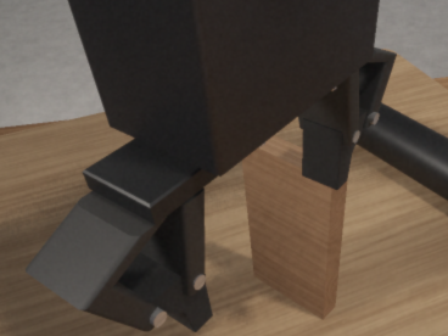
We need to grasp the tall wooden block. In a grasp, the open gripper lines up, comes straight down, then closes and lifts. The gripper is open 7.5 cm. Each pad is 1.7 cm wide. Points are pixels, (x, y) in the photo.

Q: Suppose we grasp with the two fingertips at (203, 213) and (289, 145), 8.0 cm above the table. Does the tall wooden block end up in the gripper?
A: Yes.
